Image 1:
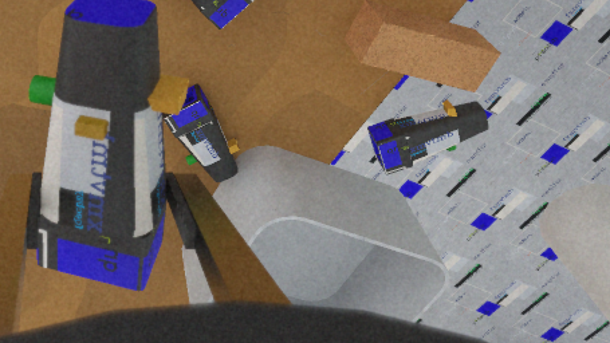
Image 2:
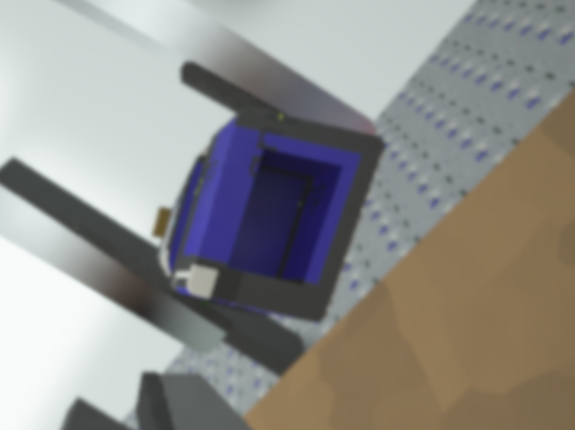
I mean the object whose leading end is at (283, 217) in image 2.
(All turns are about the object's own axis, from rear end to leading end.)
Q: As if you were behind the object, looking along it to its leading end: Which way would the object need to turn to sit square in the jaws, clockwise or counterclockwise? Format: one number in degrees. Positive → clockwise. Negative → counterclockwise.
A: -20
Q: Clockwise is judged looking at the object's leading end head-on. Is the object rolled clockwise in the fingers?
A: no
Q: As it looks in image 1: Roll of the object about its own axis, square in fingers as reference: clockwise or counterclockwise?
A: clockwise
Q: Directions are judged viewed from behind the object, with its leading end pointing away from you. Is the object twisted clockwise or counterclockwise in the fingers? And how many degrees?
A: 20° clockwise
